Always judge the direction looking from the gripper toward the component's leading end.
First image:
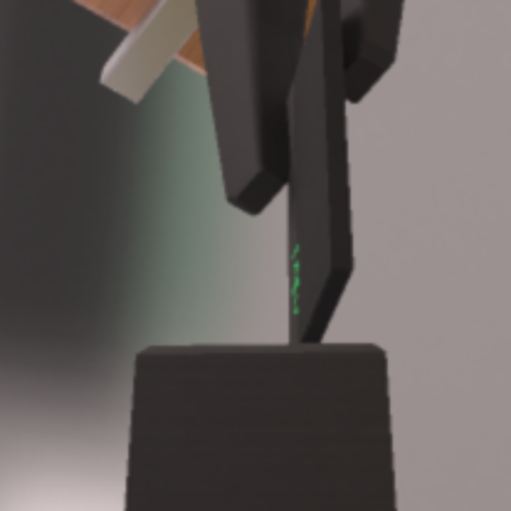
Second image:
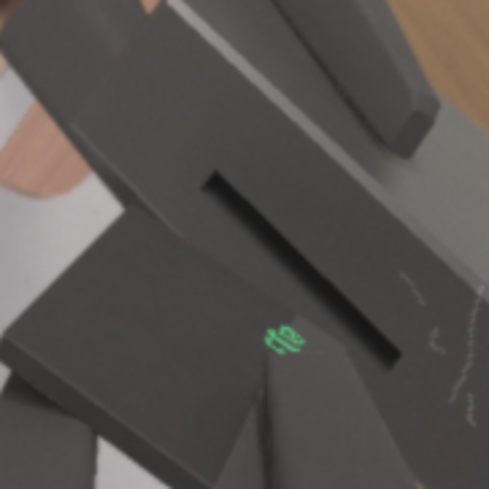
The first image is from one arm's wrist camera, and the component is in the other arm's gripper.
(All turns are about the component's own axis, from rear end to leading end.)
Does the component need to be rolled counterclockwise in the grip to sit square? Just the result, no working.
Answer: Yes
